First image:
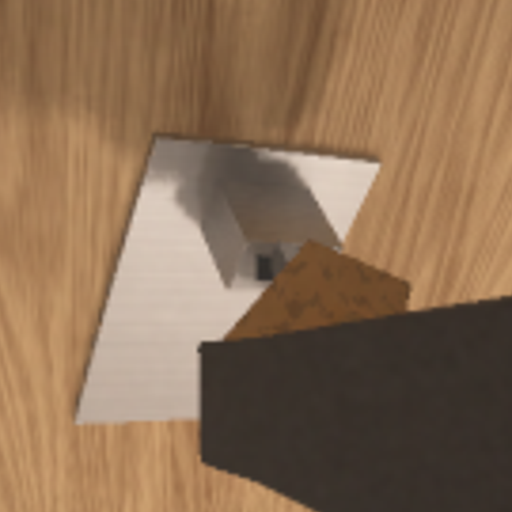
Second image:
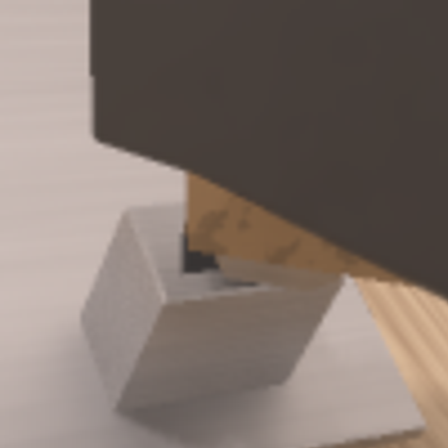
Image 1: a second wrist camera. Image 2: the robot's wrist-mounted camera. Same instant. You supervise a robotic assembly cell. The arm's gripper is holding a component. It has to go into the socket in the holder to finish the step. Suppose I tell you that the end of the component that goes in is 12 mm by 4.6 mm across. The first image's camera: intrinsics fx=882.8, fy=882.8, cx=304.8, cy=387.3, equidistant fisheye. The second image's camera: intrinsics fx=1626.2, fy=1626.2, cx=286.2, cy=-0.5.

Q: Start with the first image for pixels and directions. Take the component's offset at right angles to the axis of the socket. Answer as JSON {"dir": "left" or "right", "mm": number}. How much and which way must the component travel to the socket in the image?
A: {"dir": "left", "mm": 2}
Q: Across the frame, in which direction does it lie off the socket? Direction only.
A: right
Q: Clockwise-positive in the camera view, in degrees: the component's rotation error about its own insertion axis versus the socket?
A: 19°
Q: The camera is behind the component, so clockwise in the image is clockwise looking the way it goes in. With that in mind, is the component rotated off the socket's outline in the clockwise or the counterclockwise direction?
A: It's rotated off in the clockwise direction.
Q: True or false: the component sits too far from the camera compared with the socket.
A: False
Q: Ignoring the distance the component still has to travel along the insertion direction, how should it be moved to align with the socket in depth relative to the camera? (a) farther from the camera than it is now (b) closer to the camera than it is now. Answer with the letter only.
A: a
